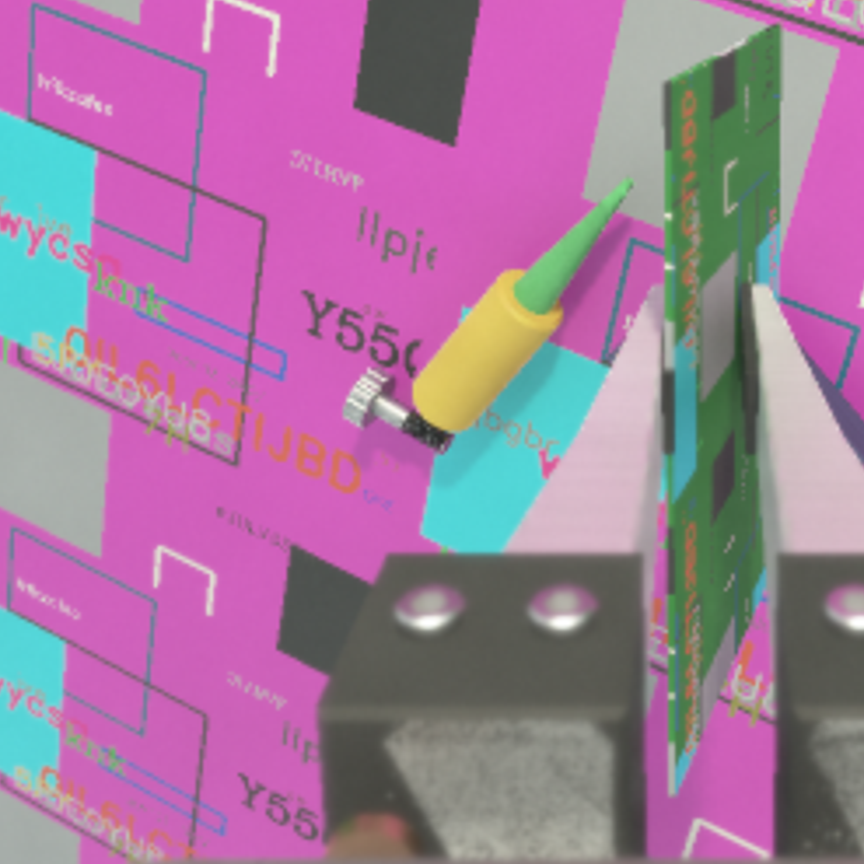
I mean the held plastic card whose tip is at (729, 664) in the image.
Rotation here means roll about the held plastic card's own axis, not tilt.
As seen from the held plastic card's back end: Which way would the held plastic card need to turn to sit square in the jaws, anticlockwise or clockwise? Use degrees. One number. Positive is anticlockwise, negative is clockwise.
+16
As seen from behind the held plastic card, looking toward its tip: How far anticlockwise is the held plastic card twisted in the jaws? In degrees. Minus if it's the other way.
-16
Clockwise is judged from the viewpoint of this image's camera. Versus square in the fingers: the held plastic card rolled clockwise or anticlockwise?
Clockwise
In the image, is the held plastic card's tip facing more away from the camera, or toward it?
Away
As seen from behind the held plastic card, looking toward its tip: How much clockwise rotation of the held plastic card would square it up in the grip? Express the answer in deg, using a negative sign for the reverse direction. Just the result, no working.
-16
